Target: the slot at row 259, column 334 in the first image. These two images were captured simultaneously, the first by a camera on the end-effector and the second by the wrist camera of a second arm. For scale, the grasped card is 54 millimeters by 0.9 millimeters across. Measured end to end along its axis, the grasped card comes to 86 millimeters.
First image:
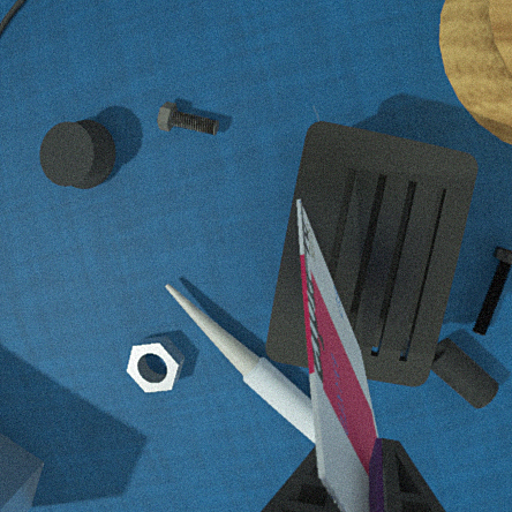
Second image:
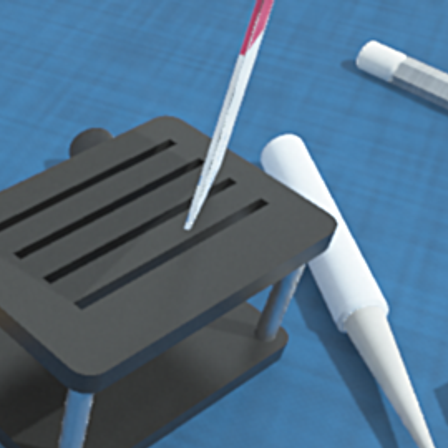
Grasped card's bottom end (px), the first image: (331, 282)
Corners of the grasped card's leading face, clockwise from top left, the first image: (298, 204), (301, 203), (359, 346), (356, 347)
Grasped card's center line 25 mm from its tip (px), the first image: (340, 337)
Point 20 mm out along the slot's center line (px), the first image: (333, 272)
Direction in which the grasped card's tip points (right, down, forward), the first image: [-0.14, -0.47, 0.87]
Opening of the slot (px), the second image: (176, 250)
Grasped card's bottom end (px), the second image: (204, 193)
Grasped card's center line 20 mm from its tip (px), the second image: (238, 88)
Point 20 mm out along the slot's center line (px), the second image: (198, 167)
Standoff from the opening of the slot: 12 mm
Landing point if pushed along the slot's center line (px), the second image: (190, 241)
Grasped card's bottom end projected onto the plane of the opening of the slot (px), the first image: (332, 273)

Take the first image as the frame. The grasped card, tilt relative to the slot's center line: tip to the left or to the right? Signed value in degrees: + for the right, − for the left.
-6

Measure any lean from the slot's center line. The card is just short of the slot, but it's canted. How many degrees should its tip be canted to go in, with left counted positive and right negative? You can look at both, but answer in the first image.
-6°

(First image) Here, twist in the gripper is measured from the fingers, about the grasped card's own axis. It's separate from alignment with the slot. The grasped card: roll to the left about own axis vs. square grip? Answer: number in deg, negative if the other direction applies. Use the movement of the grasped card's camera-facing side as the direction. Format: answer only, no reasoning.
28

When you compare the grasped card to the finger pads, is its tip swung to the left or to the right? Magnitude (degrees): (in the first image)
12° left

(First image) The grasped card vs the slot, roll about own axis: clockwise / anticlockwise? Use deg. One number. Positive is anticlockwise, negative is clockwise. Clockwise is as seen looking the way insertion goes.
30

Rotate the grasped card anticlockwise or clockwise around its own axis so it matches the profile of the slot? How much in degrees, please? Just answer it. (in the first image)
30° clockwise

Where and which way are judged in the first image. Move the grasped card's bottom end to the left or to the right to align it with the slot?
Right

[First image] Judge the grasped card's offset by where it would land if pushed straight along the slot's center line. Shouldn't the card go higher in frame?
Yes

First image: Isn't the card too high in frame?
No

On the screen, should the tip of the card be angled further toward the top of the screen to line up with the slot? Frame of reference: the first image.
No

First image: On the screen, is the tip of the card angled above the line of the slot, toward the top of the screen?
Yes

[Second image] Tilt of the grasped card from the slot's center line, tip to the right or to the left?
Left
